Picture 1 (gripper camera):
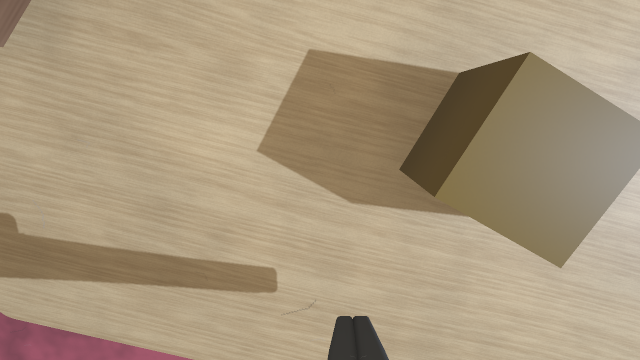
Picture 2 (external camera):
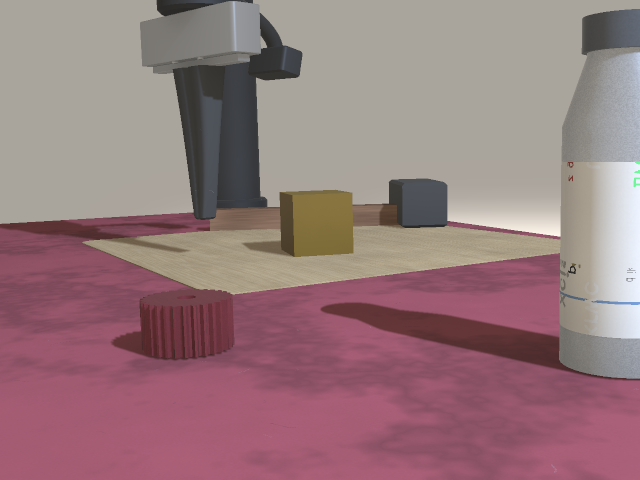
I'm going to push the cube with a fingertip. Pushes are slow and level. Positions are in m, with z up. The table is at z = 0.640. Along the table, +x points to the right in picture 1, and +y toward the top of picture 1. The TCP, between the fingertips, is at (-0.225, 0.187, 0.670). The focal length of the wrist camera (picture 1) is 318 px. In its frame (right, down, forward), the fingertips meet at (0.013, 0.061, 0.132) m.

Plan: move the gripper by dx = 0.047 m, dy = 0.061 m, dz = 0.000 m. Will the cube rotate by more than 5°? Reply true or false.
false
